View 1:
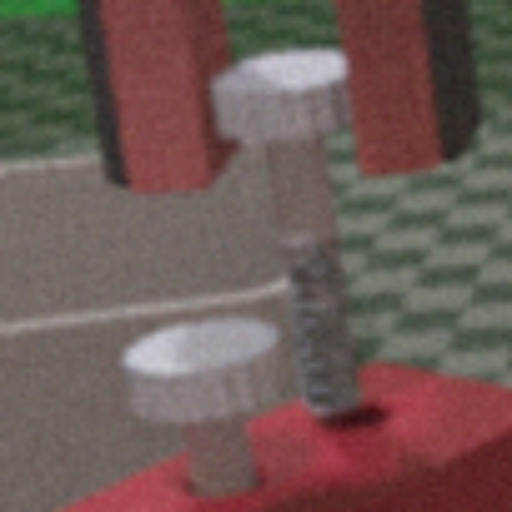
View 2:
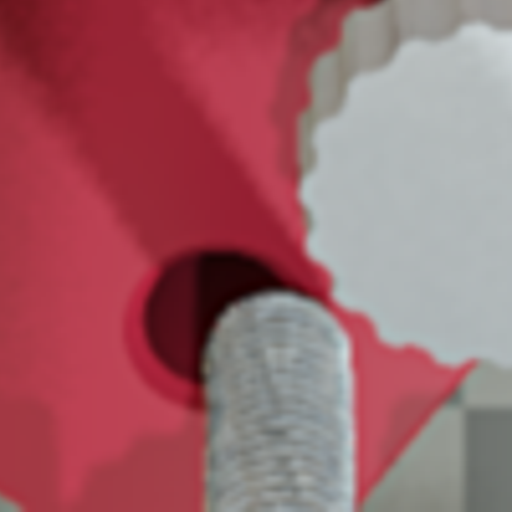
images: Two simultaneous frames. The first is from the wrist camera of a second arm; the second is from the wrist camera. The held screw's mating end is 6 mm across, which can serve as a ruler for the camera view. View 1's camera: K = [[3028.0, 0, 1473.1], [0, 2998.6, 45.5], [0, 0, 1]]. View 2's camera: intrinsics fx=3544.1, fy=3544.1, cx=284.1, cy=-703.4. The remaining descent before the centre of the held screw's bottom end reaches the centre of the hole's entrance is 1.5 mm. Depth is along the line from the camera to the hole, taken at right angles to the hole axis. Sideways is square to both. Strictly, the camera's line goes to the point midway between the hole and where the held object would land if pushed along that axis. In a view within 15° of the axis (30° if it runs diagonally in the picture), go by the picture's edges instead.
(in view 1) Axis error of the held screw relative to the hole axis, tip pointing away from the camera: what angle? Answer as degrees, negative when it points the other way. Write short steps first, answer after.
Tip at (333, 402)
30 mm back along its center line: (294, 134)
If it were straight, that would be at (292, 134)
The difference has a component of 0.1 px towards the camera
At about 2.74 px/mm, that's 0.1 / 2.74 = 0.0 mm
Its back end leans asin(0.0 / 30) = 0° that way
So: 0

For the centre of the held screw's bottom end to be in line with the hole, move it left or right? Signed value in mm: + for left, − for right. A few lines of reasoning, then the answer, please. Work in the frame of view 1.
Tip at (333, 402), hole at (359, 414)
Gap along the axis ≈ 1.5 mm
Pushed straight in, it lands at (335, 415)
Its miss has a component of 24.0 px left
Scale that way ≈ 10.19 px/mm
Offset = 24.0 / 10.19 = 2.4 mm
So: -2.4
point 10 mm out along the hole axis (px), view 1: (346, 326)
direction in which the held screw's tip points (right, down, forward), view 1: [0.03, 0.96, 0.29]
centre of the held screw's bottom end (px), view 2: (278, 352)
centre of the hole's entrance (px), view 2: (219, 329)
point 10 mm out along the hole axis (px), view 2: (218, 466)
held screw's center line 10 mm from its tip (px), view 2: (279, 493)
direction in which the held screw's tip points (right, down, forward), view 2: [-0.01, -0.27, 0.96]
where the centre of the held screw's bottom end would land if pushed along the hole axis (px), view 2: (277, 333)

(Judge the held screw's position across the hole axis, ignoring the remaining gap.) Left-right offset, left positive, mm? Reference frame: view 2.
-2.5 mm

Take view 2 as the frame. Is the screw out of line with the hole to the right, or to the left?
right
